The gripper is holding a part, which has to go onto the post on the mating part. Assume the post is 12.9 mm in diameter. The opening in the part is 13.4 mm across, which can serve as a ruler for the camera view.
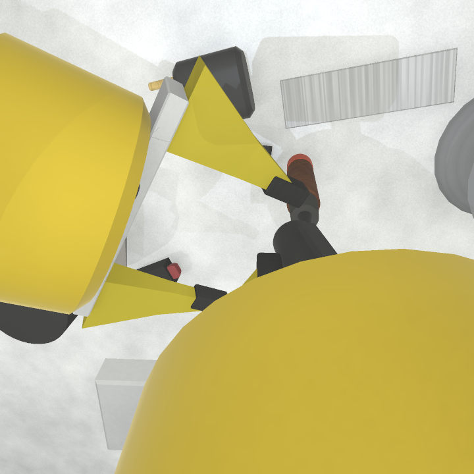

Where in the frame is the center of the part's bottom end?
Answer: (295,240)
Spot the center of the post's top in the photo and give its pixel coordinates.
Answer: (305,228)
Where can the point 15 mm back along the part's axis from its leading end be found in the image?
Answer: (305,259)
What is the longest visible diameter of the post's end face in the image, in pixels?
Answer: 10 px
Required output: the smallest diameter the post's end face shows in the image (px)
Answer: 9 px
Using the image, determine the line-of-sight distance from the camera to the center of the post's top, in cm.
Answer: 14.8 cm
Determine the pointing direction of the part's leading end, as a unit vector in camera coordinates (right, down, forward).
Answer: [-0.07, -0.38, 0.92]
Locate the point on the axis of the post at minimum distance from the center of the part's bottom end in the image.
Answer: (307,249)
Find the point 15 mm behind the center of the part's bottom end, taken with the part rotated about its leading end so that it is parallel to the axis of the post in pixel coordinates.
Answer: (295,262)
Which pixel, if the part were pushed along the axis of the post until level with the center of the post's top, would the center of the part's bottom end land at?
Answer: (294,220)
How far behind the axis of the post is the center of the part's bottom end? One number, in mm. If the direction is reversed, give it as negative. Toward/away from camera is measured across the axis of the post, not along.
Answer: -3.7
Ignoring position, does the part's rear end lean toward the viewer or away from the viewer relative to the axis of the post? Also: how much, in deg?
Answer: toward, 2 degrees
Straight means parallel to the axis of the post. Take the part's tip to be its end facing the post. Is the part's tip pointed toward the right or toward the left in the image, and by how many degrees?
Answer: Toward the left, 11°
